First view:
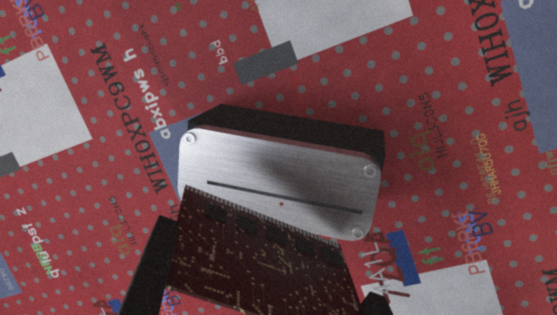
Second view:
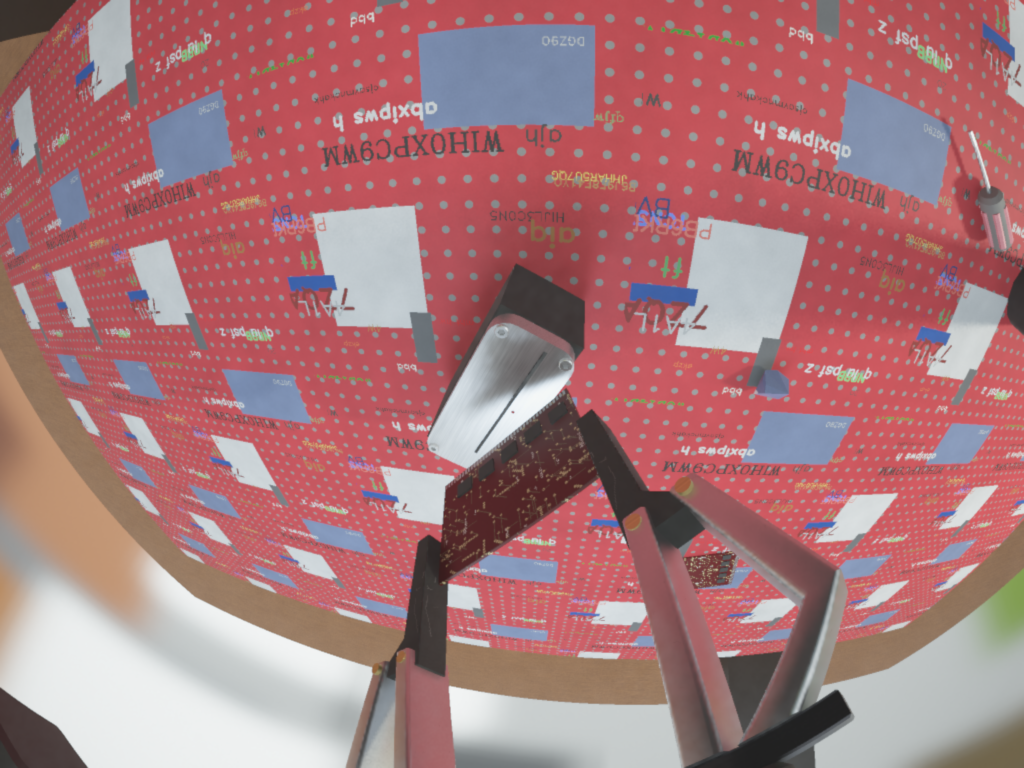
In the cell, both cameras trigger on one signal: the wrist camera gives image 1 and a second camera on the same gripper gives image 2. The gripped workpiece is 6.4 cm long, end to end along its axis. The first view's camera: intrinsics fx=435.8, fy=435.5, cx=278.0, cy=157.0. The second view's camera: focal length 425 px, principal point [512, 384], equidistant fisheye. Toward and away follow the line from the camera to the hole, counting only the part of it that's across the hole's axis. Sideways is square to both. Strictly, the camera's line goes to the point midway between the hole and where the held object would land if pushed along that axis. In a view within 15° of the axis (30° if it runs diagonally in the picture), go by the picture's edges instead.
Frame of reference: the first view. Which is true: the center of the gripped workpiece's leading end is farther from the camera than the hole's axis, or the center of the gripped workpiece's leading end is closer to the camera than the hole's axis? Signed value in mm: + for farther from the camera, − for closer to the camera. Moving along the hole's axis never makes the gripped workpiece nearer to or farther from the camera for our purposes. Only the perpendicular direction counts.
4.4

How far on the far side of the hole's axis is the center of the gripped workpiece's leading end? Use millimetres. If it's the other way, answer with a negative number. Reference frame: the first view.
4.4

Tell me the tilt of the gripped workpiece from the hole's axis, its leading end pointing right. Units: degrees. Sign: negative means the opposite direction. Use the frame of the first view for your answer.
-18.3

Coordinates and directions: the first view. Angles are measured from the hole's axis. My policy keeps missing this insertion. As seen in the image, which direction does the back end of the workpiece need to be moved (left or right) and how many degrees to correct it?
Left, 18.3 degrees

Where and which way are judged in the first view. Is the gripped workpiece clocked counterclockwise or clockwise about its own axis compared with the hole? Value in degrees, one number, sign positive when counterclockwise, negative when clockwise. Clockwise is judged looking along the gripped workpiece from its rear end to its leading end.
-20.4

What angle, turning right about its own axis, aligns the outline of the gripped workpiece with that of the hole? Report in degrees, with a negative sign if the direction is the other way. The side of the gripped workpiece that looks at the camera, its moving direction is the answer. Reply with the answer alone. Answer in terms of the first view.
-20.4

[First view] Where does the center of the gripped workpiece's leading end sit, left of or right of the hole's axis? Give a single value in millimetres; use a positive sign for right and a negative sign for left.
-2.2

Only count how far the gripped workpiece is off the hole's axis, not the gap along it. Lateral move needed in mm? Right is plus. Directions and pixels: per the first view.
2.2 mm
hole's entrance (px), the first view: [282, 197]
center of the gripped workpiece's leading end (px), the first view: [266, 216]
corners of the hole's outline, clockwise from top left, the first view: [209, 180], [360, 210], [359, 214], [209, 184]
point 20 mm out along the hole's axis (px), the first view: [273, 213]
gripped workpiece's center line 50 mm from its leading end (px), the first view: [273, 292]
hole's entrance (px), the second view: [506, 408]
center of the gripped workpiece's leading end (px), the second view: [503, 440]
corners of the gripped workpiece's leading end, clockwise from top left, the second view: [447, 483], [563, 389], [565, 392], [449, 485]
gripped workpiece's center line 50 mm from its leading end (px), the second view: [511, 510]
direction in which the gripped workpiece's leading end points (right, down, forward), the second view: [-0.08, -0.42, 0.91]
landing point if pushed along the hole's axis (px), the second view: [509, 415]
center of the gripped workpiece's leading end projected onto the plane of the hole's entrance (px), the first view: [274, 201]

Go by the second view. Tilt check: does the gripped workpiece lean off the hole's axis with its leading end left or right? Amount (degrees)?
left, 10.3 degrees

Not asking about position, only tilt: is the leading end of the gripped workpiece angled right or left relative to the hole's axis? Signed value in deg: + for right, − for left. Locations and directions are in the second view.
-10.3
